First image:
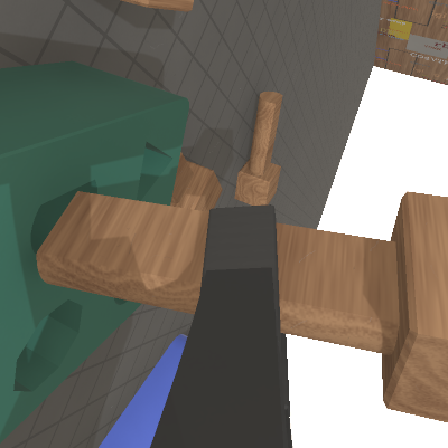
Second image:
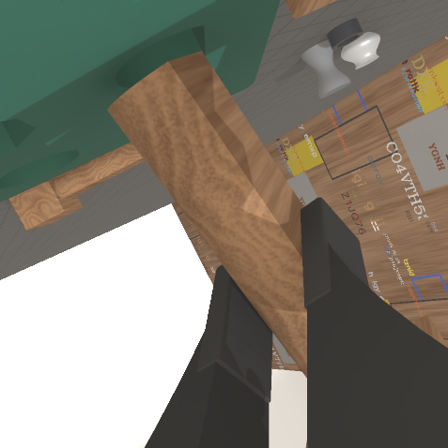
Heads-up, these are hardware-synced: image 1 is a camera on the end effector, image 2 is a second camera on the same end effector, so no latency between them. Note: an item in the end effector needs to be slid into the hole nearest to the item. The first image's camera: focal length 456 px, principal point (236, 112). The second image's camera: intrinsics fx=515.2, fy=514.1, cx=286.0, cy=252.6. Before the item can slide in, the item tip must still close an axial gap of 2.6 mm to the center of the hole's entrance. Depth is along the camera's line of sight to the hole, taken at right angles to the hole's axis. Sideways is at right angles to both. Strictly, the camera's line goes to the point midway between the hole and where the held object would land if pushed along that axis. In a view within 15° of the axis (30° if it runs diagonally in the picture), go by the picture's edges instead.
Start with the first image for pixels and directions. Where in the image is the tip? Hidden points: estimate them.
(66, 236)
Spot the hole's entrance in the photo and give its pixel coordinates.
(67, 214)
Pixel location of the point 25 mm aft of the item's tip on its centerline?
(165, 254)
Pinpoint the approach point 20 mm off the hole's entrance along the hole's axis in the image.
(135, 246)
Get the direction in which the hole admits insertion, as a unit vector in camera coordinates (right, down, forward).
[-0.90, -0.29, 0.32]
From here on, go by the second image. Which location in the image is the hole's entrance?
(172, 57)
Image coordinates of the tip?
(159, 75)
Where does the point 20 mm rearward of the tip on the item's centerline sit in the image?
(225, 170)
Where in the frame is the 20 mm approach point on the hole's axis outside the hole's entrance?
(222, 159)
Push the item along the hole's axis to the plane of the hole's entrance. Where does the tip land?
(152, 61)
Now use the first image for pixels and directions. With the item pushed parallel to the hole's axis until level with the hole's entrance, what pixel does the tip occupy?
(57, 232)
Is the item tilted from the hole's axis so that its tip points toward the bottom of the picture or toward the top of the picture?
down
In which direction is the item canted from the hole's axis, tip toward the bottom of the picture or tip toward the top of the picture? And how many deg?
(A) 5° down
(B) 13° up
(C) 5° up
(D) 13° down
D
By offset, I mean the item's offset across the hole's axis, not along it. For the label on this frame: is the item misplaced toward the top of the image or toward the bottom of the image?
Bottom
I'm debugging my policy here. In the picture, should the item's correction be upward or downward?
Upward
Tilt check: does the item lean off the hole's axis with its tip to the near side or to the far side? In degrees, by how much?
1° to the near side
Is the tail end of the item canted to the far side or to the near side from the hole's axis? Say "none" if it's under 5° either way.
none
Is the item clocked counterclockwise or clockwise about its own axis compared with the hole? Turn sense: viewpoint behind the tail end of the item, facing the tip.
counterclockwise
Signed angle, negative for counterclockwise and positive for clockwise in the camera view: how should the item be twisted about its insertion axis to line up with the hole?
25°
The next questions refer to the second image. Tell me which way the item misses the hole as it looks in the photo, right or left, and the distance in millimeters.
Left, 4 millimeters
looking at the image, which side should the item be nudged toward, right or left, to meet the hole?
right
